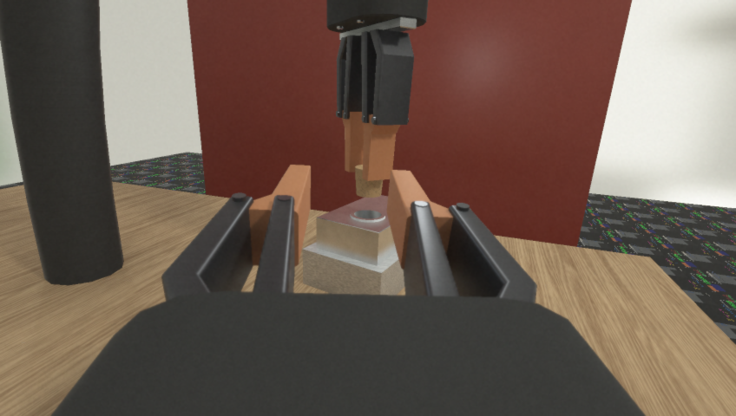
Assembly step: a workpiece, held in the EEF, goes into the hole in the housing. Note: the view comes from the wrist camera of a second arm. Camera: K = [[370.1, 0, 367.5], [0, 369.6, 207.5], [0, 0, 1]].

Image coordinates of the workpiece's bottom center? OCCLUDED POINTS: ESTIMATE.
(368, 194)
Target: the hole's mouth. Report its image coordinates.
(367, 214)
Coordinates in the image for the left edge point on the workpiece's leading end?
(356, 193)
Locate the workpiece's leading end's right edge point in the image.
(381, 194)
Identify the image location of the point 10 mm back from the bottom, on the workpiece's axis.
(369, 182)
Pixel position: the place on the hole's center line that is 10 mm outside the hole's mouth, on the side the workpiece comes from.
(368, 203)
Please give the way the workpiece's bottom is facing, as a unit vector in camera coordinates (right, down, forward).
[-0.03, 0.95, 0.30]
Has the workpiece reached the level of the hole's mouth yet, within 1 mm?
no
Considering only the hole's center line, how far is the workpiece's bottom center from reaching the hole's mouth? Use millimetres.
17.9 mm
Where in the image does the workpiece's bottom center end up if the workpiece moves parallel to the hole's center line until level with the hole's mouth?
(367, 214)
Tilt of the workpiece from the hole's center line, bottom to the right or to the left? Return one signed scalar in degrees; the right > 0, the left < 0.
0
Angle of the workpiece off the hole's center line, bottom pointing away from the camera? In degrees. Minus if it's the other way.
0
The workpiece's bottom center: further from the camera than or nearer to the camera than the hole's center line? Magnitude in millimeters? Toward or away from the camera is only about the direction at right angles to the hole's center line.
Hard to tell from this view: somewhere between 2.0 mm nearer and 10.0 mm further. A closer look or another angle would help.
